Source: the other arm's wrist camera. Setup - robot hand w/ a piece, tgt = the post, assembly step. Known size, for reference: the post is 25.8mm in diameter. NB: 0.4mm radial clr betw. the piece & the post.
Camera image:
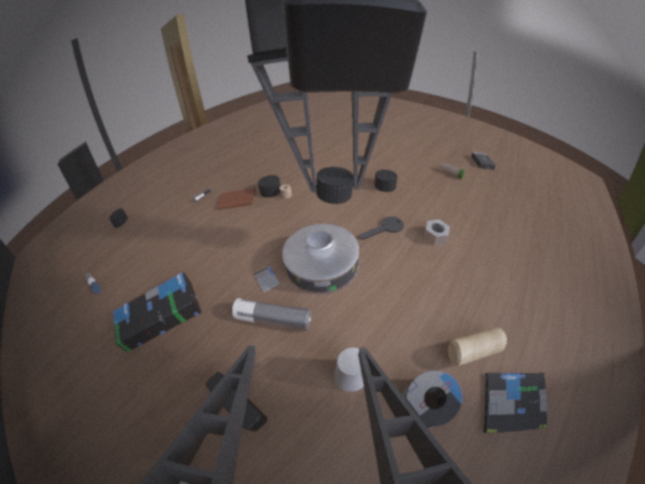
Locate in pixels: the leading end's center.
(334, 193)
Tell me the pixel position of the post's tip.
(319, 239)
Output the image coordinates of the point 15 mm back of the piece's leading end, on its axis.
(335, 178)
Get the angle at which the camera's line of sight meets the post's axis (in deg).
46.0°
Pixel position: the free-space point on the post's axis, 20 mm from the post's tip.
(317, 221)
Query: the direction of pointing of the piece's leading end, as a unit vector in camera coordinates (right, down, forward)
[-0.03, 0.68, 0.73]
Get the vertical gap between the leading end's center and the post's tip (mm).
33.2 mm
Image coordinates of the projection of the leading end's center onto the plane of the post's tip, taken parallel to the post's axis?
(335, 222)
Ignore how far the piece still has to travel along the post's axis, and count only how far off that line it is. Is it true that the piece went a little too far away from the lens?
Yes
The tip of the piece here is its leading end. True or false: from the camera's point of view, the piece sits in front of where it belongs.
False
